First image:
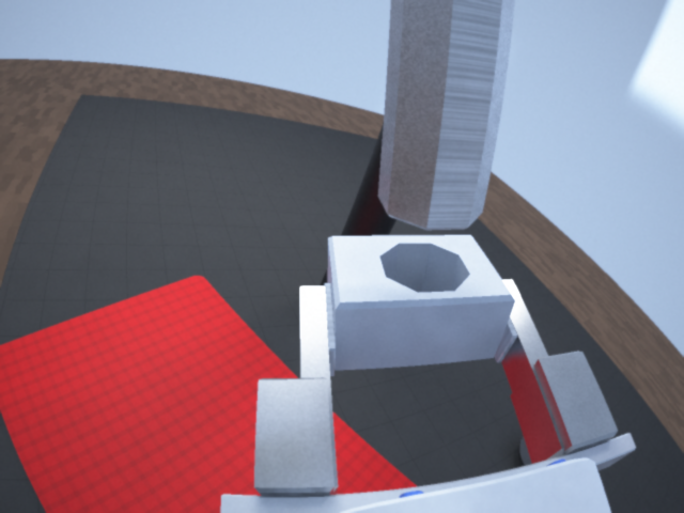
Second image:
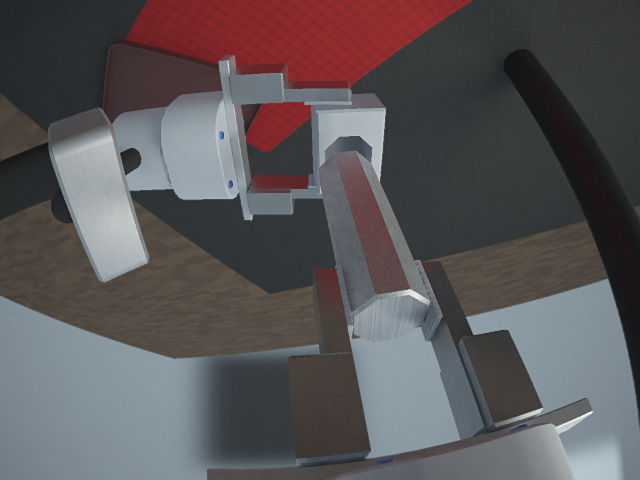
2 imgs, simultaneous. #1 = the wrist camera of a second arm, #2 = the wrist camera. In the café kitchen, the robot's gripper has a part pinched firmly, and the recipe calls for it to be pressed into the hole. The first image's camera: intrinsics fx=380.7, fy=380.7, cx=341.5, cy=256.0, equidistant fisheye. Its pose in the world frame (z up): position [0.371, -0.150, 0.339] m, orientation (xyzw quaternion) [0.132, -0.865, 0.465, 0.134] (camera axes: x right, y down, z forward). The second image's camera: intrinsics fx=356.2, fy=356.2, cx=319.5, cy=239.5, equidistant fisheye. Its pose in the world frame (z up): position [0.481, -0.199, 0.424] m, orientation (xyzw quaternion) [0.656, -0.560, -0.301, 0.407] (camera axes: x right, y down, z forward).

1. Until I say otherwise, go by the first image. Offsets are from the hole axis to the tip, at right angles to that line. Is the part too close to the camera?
Yes.
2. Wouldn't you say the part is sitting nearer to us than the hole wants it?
Yes
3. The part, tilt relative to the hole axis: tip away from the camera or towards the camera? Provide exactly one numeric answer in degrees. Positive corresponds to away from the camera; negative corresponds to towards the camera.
0
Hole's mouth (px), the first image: (424, 265)
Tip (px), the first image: (429, 207)
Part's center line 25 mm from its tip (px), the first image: (441, 121)
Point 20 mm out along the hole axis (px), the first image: (433, 210)
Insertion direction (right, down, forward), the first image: [-0.03, 0.84, 0.54]
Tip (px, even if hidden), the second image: (345, 173)
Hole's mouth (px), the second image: (348, 157)
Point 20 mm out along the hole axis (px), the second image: (355, 174)
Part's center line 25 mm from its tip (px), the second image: (353, 200)
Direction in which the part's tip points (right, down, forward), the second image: [-0.11, -0.66, 0.74]
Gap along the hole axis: 0.024 m
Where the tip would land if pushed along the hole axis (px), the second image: (337, 152)
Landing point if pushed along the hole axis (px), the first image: (418, 277)
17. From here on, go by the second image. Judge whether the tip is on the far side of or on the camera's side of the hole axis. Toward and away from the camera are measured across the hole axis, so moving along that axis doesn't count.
Camera's side
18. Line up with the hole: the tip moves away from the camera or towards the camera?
Away
